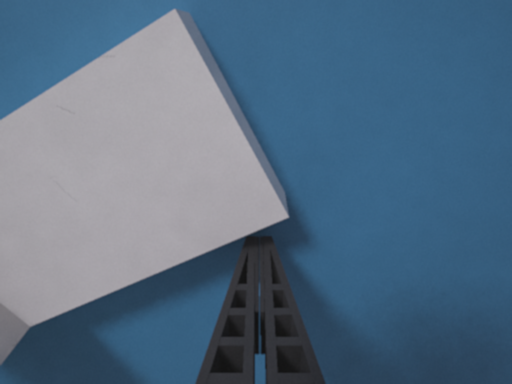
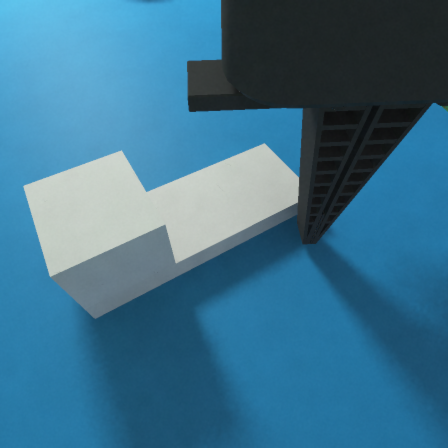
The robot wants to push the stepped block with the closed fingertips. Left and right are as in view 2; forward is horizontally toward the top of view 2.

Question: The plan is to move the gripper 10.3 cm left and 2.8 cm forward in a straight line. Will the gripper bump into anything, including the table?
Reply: Yes.
